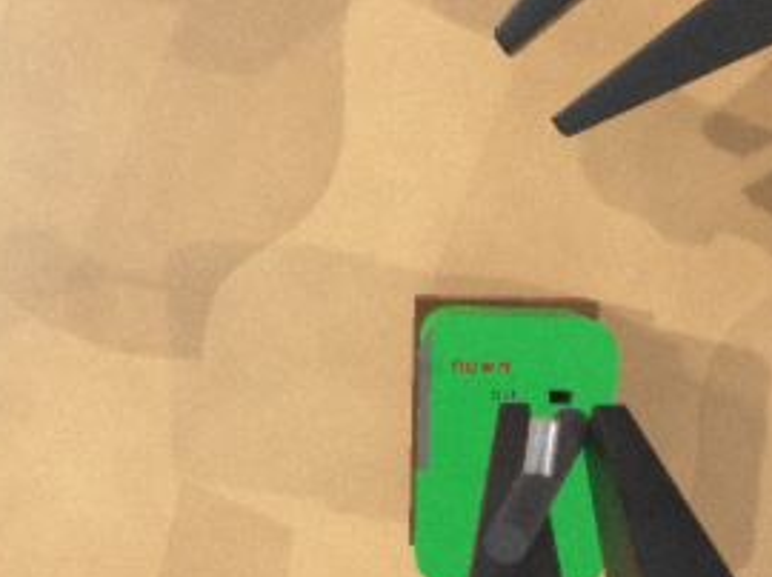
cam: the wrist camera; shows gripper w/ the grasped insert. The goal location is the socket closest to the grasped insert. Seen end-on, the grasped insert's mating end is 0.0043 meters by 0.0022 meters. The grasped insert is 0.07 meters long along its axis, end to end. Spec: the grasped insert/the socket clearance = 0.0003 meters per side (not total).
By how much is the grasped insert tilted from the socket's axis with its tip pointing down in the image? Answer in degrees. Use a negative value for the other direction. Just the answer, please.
1

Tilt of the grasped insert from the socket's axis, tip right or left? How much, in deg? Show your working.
Tip at [576, 415]
50 mm back along its center line: [535, 490]
If it were straight, that would be at [654, 501]
The difference has a component of 116.4 px left
At about 8.88 px/mm, that's 116.4 / 8.88 = 13.1 mm
Its rear end leans asin(13.1 / 50) = 15° that way, so its tip points right
Answer: 15 deg right

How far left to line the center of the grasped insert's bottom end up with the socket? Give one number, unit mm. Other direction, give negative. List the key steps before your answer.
Tip at [576, 415], socket at [560, 397]
Gap along the axis ≈ 17.2 mm
Pushed straight in, it lands at [560, 397]
Its miss has a component of 0.0 px right
Scale that way ≈ 5.35 px/mm
Offset = 0.0 / 5.35 = 0.0 mm
Answer: 0.0
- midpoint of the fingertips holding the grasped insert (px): [556, 422]
